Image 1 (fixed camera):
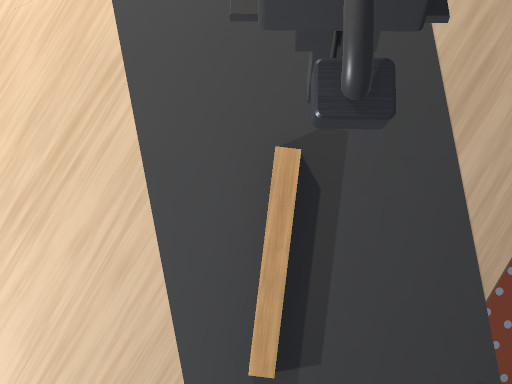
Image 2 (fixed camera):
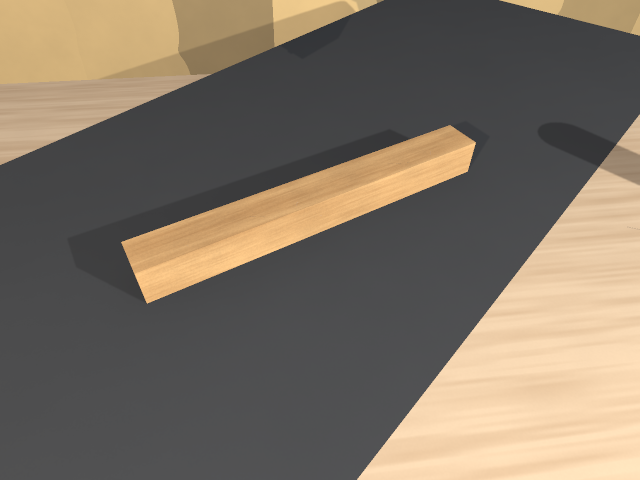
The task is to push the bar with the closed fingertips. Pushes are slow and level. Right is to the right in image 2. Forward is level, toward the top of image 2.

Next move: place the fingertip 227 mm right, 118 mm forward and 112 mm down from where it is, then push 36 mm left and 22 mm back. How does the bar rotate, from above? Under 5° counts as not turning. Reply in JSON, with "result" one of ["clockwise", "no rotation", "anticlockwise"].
{"result": "no rotation"}
